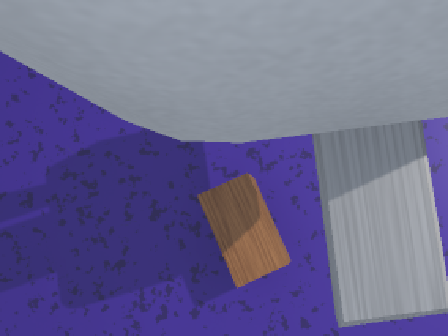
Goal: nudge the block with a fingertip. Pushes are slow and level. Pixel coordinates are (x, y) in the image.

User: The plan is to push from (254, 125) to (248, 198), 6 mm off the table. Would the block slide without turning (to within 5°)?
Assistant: Yes

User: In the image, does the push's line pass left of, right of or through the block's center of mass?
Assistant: Through it

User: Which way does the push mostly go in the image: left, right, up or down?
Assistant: down
